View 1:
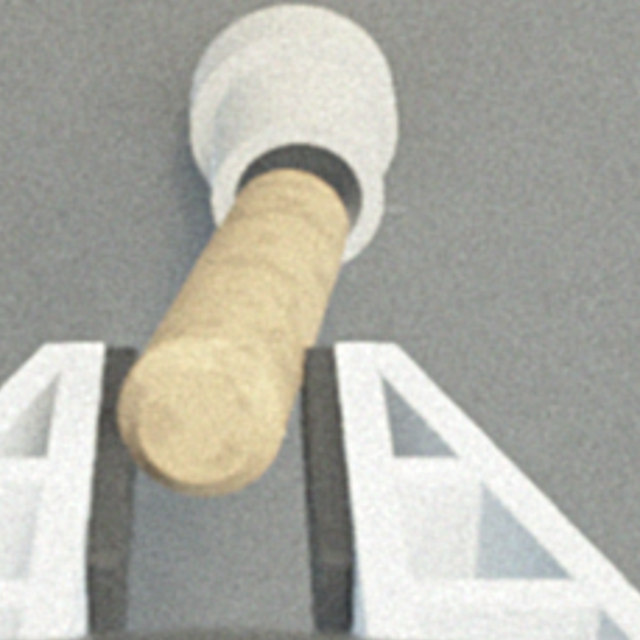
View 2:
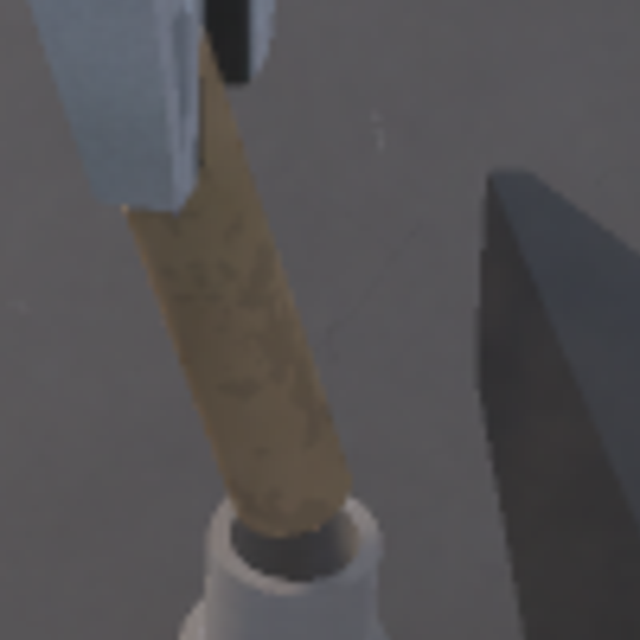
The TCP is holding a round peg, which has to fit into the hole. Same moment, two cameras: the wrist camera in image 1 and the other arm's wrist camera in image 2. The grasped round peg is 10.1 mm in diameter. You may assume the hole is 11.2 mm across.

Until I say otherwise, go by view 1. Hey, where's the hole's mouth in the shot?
(298, 200)
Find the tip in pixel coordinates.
(289, 227)
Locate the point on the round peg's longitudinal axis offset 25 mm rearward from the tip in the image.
(255, 299)
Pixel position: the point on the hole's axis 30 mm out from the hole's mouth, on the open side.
(309, 392)
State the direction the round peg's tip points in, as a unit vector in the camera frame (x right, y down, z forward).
[0.13, -0.29, 0.95]
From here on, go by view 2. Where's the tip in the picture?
(296, 503)
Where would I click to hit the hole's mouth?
(295, 536)
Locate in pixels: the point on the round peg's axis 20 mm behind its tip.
(234, 326)
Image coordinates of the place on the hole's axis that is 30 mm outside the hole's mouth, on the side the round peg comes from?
(320, 250)
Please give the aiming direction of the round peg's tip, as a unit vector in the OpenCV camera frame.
[0.27, 0.77, 0.58]
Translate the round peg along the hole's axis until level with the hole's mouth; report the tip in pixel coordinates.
(293, 543)
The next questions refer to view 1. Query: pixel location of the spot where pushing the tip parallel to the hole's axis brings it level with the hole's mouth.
(287, 201)
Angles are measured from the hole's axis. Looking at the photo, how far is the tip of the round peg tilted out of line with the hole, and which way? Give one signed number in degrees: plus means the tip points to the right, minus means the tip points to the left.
6°
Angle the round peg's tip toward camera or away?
toward
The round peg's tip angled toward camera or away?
away
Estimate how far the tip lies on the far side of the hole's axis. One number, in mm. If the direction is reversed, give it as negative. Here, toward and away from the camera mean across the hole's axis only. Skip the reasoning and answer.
0.0
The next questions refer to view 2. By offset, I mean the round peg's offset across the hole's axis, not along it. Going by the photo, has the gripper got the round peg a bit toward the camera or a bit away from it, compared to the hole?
A bit toward the camera, 0.9 mm.
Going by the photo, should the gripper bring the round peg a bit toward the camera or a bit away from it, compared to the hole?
A bit away from the camera, 0.9 mm.
